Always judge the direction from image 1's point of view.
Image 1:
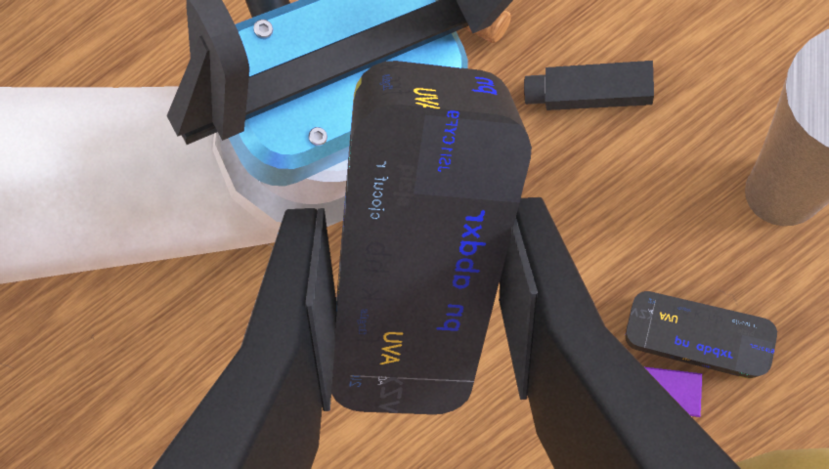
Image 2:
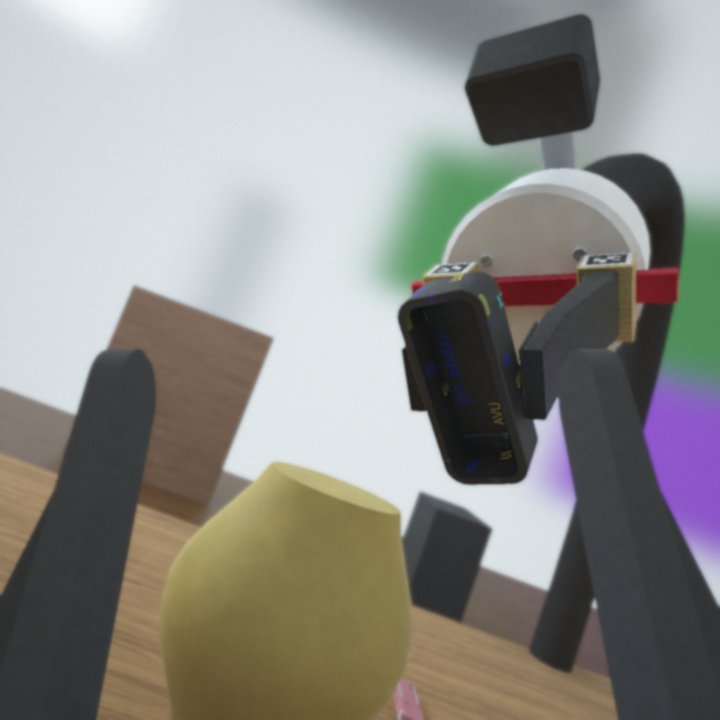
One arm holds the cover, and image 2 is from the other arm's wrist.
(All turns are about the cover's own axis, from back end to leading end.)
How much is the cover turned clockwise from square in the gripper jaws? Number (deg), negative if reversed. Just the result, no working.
9
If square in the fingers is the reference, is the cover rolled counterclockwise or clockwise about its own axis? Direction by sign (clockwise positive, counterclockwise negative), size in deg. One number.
9
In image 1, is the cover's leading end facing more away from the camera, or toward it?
away
